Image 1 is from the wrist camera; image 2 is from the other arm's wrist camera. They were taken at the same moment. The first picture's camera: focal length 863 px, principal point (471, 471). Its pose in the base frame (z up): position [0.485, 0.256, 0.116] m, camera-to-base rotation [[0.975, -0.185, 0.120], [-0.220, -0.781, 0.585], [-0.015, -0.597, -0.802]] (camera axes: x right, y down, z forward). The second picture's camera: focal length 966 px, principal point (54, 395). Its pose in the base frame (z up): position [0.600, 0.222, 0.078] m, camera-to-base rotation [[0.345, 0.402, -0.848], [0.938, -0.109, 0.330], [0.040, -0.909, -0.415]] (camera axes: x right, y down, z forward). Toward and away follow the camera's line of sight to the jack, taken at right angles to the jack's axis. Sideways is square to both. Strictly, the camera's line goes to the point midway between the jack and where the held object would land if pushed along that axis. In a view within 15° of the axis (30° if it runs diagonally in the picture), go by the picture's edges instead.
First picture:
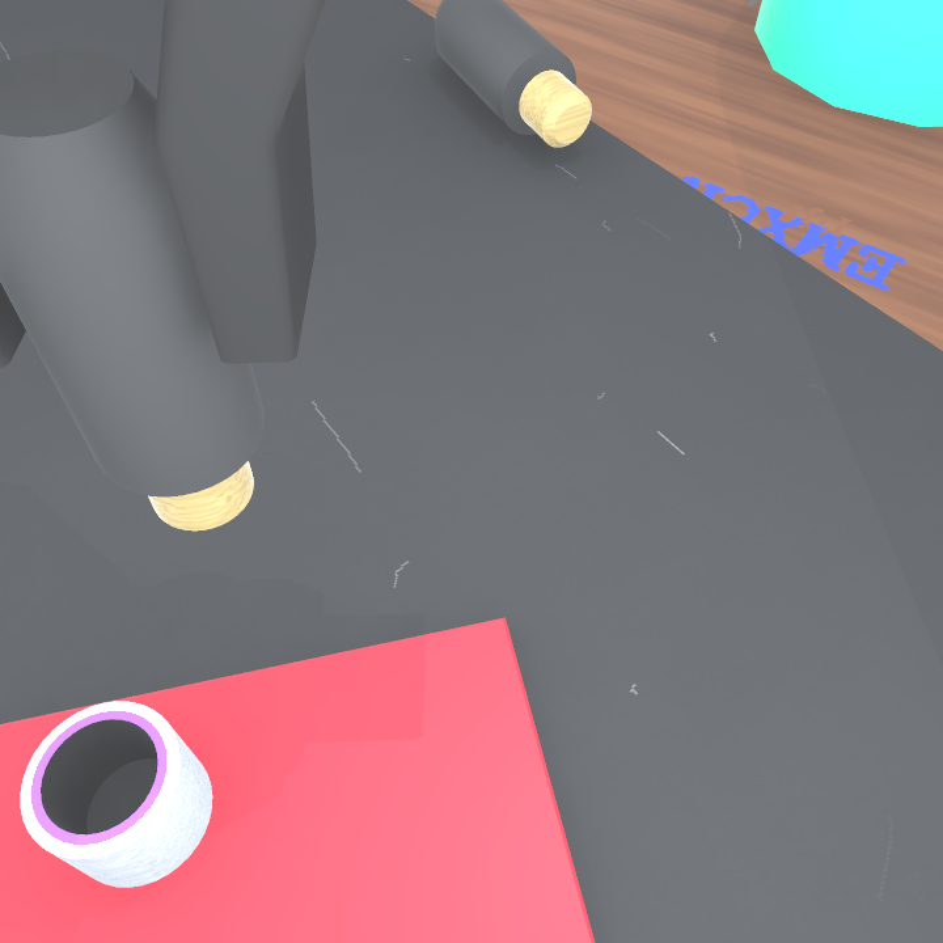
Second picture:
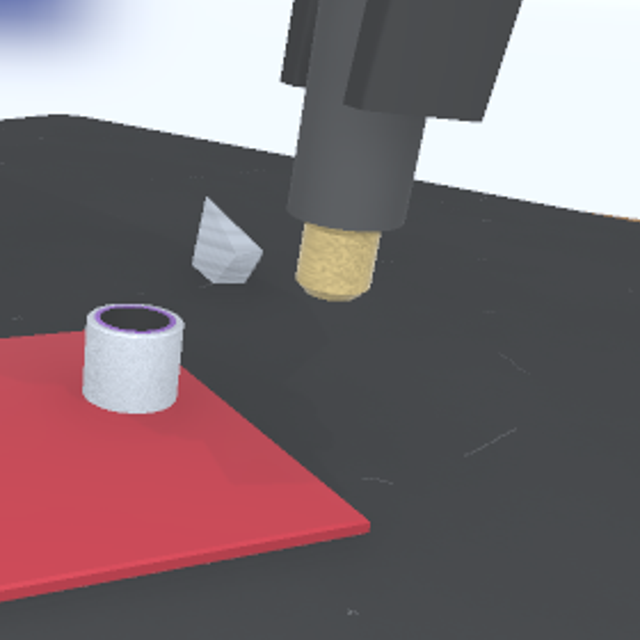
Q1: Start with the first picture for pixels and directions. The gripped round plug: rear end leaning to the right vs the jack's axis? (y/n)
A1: Yes
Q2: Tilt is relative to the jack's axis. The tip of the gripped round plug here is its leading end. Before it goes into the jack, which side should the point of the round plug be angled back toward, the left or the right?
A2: It should be angled back toward the right.
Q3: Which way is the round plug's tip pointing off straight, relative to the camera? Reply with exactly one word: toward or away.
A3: away
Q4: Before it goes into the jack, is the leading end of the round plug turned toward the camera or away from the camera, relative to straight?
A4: away
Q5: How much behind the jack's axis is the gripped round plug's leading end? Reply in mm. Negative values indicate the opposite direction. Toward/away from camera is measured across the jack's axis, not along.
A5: +20
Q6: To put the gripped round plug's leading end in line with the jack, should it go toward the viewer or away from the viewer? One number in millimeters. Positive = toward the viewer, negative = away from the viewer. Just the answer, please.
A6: +20
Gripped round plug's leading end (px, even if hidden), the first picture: (206, 497)
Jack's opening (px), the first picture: (99, 774)
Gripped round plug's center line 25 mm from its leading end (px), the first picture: (154, 362)
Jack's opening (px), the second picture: (135, 318)
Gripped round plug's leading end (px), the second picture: (330, 291)
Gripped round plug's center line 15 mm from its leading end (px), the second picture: (345, 208)
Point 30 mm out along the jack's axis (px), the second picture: (148, 152)
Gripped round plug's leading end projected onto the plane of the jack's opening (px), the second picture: (323, 332)
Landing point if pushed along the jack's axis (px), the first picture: (221, 529)
